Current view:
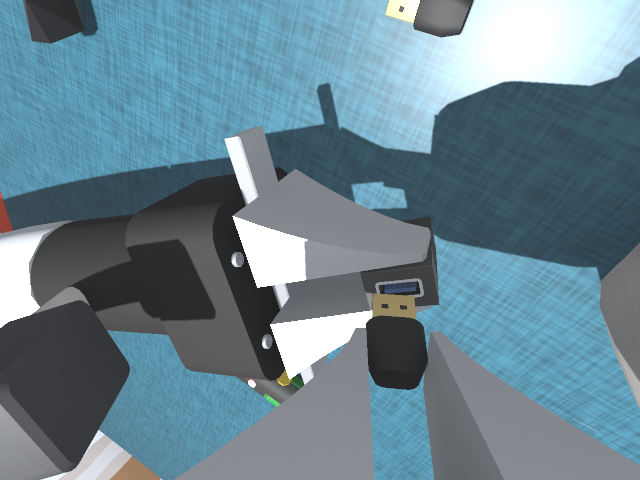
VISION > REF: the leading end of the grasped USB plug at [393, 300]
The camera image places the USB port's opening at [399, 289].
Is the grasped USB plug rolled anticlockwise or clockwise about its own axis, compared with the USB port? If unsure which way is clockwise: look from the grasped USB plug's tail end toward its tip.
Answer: Clockwise
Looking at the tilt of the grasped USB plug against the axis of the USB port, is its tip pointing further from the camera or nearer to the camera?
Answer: Nearer
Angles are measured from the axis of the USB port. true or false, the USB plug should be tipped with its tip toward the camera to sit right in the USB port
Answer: false
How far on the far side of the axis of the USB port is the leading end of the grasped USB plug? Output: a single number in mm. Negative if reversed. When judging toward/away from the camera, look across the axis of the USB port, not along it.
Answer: 2
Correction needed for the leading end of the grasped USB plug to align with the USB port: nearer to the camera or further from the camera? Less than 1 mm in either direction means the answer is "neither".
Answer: Nearer
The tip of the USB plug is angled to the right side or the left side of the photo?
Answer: It is angled to the left side.
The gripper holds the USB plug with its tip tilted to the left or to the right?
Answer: The tip is tilted to the left.
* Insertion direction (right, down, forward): [0.24, -0.44, 0.86]
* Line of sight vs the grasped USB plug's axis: 40 degrees
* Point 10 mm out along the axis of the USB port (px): [397, 309]
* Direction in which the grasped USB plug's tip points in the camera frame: [0.14, -0.51, 0.85]
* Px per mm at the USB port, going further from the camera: 2.7
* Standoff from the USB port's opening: 3 mm
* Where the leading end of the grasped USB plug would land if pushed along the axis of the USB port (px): [393, 293]
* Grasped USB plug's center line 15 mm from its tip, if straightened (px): [389, 332]
